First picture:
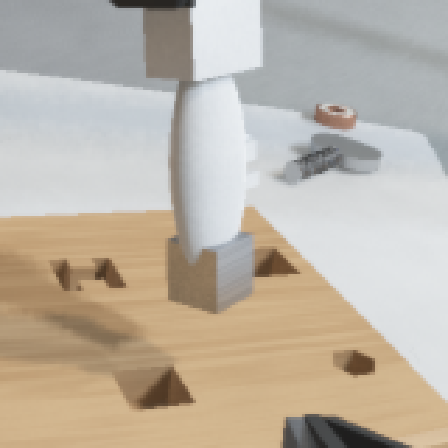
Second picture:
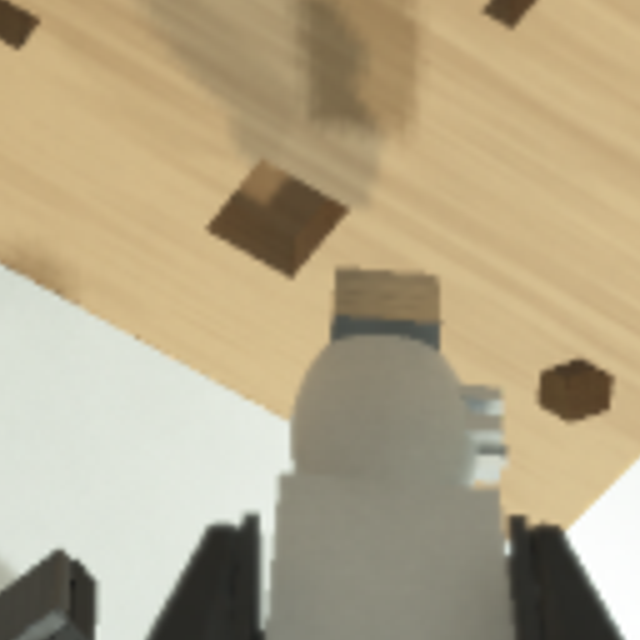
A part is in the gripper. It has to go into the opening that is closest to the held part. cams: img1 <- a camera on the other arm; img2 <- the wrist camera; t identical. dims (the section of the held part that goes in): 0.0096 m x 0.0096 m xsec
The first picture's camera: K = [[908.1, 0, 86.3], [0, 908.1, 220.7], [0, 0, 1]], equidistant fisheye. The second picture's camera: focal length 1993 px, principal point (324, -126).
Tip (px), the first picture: (210, 298)
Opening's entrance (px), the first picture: (152, 387)
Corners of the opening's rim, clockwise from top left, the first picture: (110, 371), (172, 365), (196, 403), (131, 410)
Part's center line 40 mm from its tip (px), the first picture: (204, 41)
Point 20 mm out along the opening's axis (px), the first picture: (169, 274)
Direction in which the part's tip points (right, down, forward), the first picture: [0.06, 0.95, 0.30]
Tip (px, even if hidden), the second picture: (382, 315)
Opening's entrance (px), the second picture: (276, 219)
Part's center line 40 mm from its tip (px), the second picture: (384, 564)
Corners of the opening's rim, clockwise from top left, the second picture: (261, 157), (350, 209), (291, 279), (204, 229)
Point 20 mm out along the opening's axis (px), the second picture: (264, 350)
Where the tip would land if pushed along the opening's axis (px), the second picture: (383, 235)
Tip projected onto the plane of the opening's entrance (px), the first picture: (199, 364)

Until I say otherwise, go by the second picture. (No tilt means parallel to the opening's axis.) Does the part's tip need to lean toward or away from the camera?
It needs to lean toward the camera.

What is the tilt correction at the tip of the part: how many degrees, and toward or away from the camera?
11° toward the camera

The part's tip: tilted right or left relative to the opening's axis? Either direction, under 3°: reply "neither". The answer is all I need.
neither

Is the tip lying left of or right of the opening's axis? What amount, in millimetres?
Right, 10.7 mm

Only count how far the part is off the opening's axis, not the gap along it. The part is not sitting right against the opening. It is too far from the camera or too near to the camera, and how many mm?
Too far from the camera, by 1.1 mm.

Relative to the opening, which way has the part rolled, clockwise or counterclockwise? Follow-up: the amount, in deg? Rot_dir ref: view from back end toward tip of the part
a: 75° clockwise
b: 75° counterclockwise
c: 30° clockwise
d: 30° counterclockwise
d

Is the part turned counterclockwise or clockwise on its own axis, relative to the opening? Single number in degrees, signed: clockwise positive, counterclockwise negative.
-30

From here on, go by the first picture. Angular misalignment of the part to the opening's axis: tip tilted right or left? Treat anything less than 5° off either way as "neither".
Right
